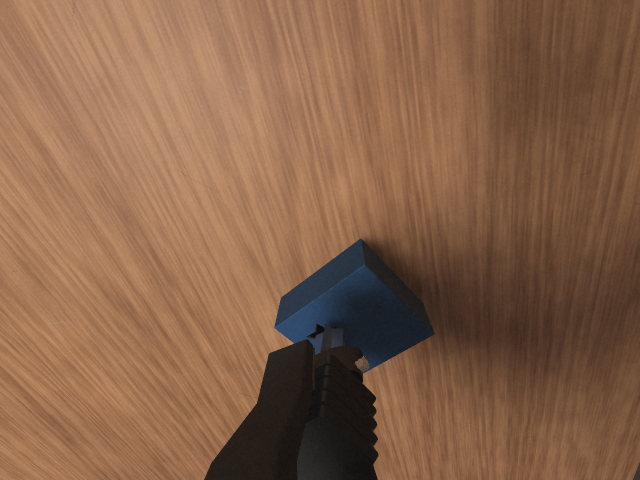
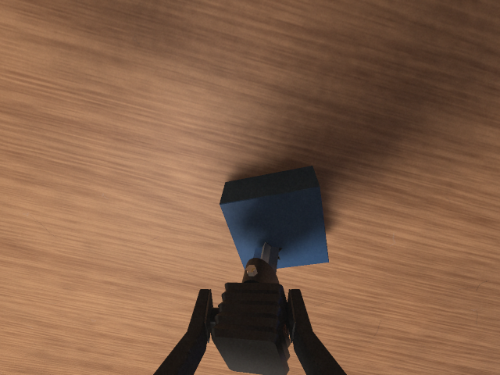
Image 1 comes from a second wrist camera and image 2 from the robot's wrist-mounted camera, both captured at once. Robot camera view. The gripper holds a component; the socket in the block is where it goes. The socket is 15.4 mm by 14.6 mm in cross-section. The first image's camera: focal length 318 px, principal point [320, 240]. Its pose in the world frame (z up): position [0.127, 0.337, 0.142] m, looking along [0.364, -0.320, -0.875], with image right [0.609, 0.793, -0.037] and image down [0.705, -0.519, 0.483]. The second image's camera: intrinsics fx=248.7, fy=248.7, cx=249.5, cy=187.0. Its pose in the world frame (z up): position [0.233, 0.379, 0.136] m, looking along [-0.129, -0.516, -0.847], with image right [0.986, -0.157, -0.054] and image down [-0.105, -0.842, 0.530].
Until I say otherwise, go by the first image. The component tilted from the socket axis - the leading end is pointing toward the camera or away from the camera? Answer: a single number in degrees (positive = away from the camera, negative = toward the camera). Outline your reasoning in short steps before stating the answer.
Leading end at [331, 335]
50 mm back along its center line: [318, 429]
If it were straight, that would be at [330, 439]
The difference has a component of 8.3 px toward the camera
At about 1.65 px/mm, that's 8.3 / 1.65 = 5.0 mm
Its rear end leans asin(5.0 / 50) = 6° that way, so its leading end points away from the camera
Answer: 6
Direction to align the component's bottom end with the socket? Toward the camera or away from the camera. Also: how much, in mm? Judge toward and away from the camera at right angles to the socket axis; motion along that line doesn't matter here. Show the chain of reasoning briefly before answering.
The first image: leading end at [331, 335], socket at [324, 335]
The second image: leading end at [267, 250], socket at [269, 252]
Let g be the gap along the axis, d the offset away from the first image's camera, and s the offset to the right in the first image
s ≈ 3.8 mm
In the first image it looks -0.5 mm out along the axis: 0.72 g + 0.7 d - 0.01 s = -0.5
In the second image it looks -1.1 mm across the axis (right is positive): 0.85 d + 0.53 s = -1.1
Solving: g = 2.9 mm, d = -3.7 mm
Answer: away, 3.7 mm
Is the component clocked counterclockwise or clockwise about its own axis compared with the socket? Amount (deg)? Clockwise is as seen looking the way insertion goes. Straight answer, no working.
clockwise, 1 degree
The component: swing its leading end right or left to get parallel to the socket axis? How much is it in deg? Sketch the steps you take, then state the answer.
Leading end at [331, 335]
50 mm back along its center line: [318, 429]
If it were straight, that would be at [330, 439]
The difference has a component of 12.7 px left
At about 2.84 px/mm, that's 12.7 / 2.84 = 4.5 mm
Its rear end leans asin(4.5 / 50) = 5° that way, so its leading end points right
Answer: left, 5 degrees
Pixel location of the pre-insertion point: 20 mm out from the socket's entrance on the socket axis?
[322, 368]
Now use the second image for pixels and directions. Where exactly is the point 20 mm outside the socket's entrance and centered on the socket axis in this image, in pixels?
[270, 279]
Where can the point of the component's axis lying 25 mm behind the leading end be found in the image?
[262, 286]
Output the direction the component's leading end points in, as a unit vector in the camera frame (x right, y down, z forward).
[0.19, -0.55, 0.82]
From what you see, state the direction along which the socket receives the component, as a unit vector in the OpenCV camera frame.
[0.05, -0.53, 0.85]
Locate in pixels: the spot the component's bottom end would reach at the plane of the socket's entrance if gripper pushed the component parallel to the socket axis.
[267, 246]
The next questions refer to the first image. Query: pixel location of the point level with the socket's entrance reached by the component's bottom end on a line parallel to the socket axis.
[331, 330]
